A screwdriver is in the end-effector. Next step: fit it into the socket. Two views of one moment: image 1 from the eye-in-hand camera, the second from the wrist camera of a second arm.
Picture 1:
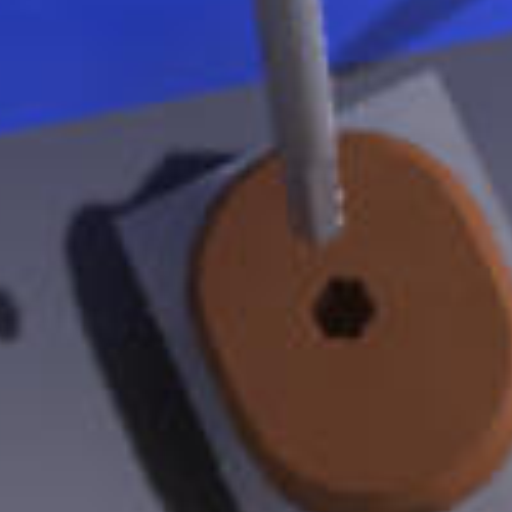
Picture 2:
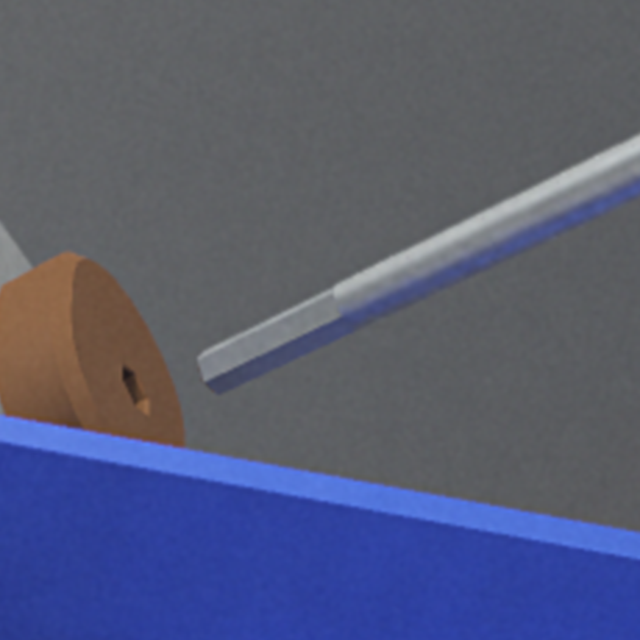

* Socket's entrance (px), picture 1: (341, 309)
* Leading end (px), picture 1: (316, 221)
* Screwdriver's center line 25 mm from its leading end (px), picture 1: (286, 6)
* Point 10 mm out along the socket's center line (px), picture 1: (325, 264)
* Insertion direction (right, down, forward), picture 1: [0.00, 0.42, 0.91]
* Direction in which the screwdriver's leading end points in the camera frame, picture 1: [-0.02, 0.57, 0.82]
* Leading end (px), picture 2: (208, 374)
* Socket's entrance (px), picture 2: (135, 389)
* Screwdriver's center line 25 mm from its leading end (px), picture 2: (591, 190)
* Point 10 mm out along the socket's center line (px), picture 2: (270, 324)
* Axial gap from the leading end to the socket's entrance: 6 mm
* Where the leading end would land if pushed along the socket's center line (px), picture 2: (130, 411)
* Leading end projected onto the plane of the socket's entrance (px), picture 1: (325, 248)
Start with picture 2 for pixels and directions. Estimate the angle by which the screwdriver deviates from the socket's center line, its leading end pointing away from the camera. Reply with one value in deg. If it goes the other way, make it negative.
10
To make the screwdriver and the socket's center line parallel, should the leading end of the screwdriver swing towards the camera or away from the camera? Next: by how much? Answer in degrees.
Towards, 10 degrees
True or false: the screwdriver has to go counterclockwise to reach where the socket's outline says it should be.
True.
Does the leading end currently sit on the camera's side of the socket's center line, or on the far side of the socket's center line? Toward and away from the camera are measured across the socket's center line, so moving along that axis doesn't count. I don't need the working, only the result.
Camera's side
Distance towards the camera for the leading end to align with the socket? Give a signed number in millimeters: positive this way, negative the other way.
-3
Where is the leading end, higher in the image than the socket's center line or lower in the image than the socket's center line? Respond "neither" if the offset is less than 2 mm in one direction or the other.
neither
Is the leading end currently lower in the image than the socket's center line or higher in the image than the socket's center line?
Lower
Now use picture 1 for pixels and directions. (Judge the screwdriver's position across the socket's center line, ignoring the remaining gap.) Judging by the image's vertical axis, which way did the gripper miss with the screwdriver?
Up
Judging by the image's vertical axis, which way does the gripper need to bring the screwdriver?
Down
